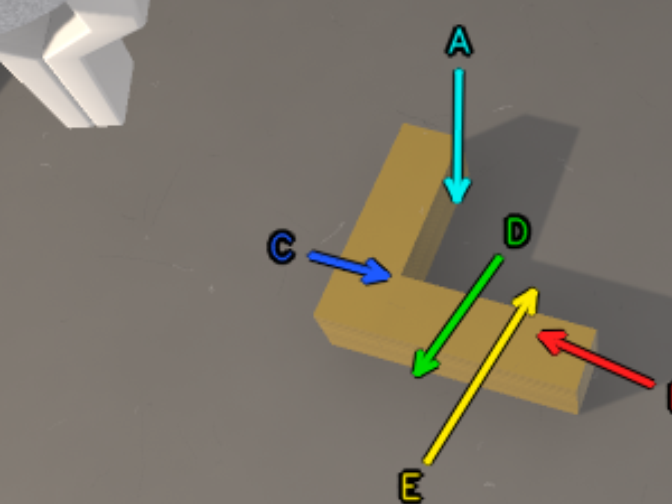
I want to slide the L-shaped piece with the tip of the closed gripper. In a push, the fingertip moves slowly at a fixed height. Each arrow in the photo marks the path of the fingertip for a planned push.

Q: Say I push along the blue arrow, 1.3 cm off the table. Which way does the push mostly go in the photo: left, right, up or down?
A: right

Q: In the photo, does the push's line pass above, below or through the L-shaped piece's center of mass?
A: Through it

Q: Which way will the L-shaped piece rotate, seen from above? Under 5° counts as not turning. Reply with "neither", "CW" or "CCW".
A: neither
